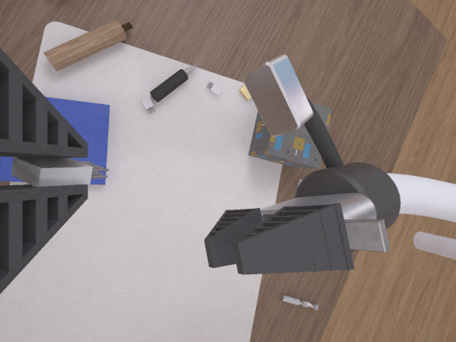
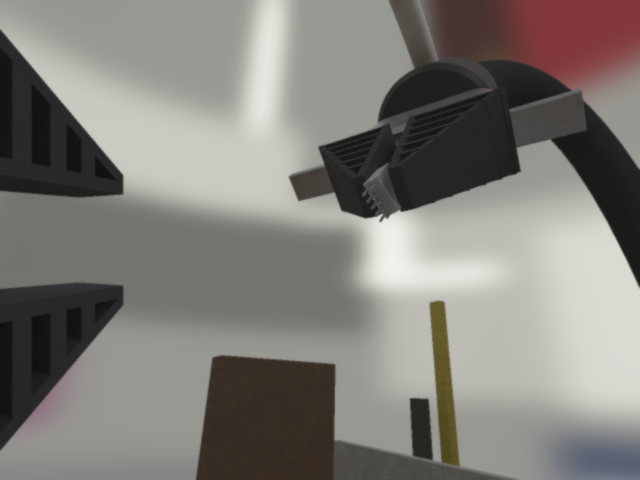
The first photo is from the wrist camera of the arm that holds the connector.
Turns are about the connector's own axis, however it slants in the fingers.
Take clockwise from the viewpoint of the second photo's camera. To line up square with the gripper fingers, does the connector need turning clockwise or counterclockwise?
Clockwise
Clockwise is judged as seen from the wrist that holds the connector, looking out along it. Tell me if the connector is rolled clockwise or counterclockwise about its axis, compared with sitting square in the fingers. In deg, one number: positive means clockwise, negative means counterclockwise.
16
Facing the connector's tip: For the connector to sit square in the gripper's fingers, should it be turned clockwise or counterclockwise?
Clockwise
